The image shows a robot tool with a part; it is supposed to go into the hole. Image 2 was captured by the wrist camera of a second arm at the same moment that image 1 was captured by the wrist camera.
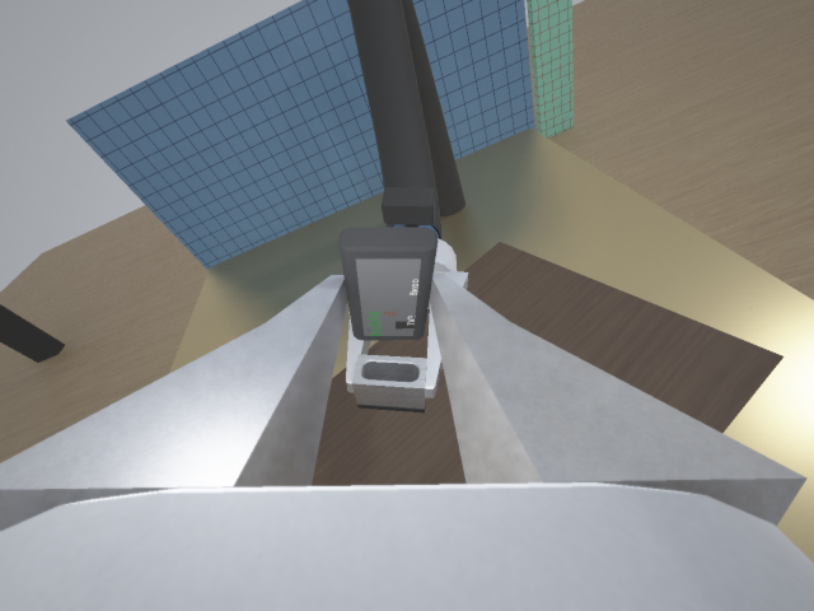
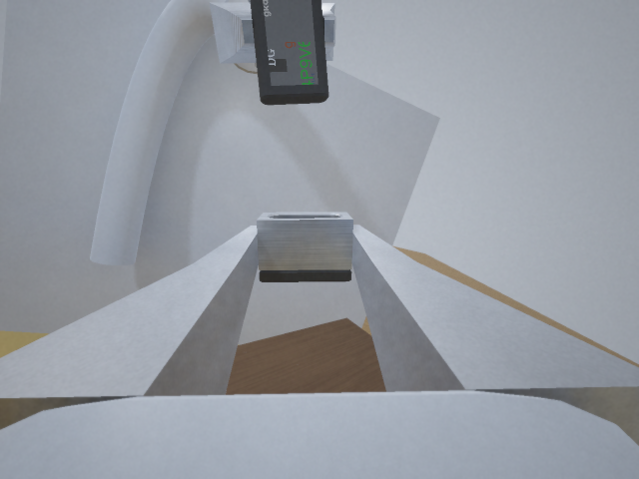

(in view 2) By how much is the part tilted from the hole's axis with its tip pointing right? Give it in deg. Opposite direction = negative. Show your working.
Tip at (294, 100)
30 mm back along its center line: (289, 37)
If it were straight, that would be at (294, 33)
The difference has a component of 5.0 px left
At about 2.05 px/mm, that's 5.0 / 2.05 = 2.4 mm
Its rear end leans asin(2.4 / 30) = 5° that way, so its tip points right
Final answer: 5
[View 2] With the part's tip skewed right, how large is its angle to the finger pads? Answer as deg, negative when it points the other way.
0
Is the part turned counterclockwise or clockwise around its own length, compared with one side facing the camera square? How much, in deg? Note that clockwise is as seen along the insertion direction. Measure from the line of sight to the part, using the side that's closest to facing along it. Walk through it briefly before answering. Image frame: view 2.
Across its tip, its midline runs from (262, 101) to (326, 99)
Square to the camera, that would run from (262, 103) to (327, 97)
So it's rolled about 6° counterclockwise
Final answer: counterclockwise, 6°
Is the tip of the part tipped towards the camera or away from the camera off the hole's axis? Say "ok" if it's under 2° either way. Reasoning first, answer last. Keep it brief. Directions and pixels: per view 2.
If it were straight, the part would be seen about 102° from end-on
It's seen about 110° from end-on
Its rear end leans 110 - 102 = 8° away from the camera, so its tip points towards the camera
Final answer: towards
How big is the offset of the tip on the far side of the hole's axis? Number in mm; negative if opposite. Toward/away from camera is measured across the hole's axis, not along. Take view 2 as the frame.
14.5
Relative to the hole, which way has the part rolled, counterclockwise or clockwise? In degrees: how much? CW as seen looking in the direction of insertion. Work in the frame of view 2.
counterclockwise, 7°
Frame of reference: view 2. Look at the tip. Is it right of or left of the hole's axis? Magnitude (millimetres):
left, 4.5 mm
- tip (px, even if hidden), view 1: (388, 330)
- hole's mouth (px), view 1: (390, 370)
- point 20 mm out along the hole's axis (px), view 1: (387, 351)
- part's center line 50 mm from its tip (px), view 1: (388, 260)
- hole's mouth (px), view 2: (305, 215)
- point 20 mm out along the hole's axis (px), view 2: (304, 175)
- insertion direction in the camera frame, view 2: [0.00, 0.97, 0.23]
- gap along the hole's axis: 56.6 mm
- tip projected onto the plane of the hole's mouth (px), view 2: (296, 211)
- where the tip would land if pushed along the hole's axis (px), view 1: (395, 391)
